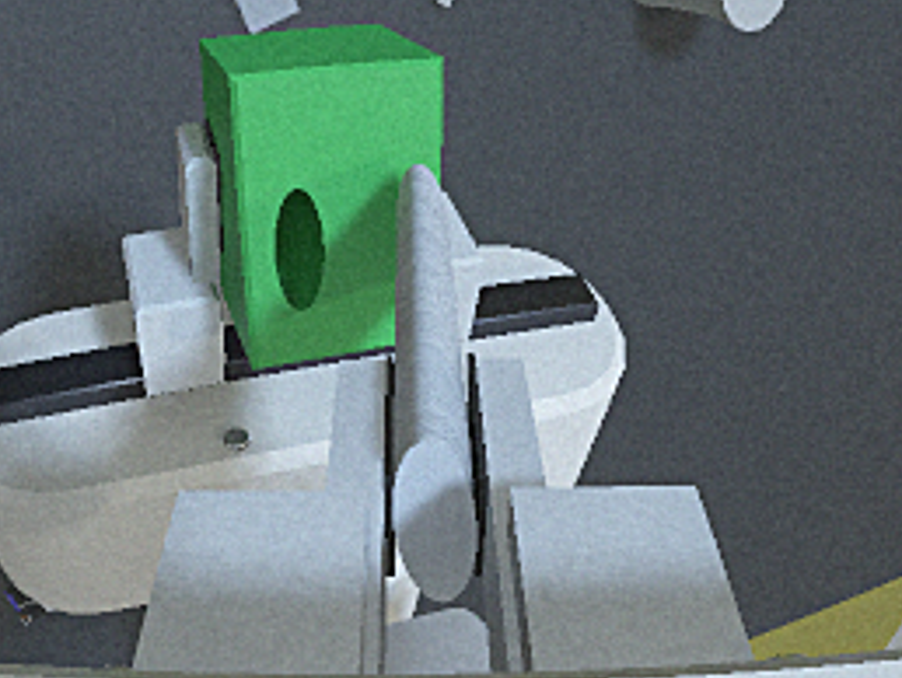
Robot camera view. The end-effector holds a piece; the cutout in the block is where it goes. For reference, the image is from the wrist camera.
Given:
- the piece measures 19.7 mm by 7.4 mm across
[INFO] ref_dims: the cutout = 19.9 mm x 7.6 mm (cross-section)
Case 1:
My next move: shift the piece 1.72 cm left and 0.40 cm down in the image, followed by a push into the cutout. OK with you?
Not yet. Swing the piece's back end 19.1 degrees right and 2.3 degrees up in the image, pivoting on its leading end. Twist it 6.7 degrees clockwise, as seen from its back end. Then make that move, and push it straight in.
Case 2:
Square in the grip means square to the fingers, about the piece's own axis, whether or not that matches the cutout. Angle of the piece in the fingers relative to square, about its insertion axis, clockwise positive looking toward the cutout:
-5.3°
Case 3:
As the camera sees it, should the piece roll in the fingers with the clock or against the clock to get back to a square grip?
with the clock
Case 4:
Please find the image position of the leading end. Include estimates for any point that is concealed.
(423, 226)
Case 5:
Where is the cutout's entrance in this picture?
(299, 251)
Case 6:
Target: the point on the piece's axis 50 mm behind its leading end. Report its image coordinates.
(432, 434)
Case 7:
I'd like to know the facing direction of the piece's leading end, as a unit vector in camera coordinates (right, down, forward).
[0.00, -0.62, 0.79]
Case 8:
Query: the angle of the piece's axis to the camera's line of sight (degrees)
24.5 degrees
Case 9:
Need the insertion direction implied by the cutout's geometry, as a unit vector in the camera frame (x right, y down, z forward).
[-0.33, -0.55, 0.77]
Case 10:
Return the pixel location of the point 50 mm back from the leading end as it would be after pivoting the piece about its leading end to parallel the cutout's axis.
(590, 403)
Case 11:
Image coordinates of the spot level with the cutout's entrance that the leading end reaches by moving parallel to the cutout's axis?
(409, 212)
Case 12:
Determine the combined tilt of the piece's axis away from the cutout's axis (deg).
19.2 degrees
